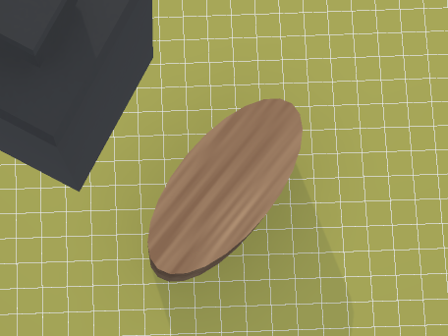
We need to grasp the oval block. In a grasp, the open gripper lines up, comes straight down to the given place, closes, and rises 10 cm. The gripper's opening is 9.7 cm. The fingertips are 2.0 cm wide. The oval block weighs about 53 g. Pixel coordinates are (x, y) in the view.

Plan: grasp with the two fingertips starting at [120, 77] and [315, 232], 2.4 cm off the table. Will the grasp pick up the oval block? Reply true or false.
true
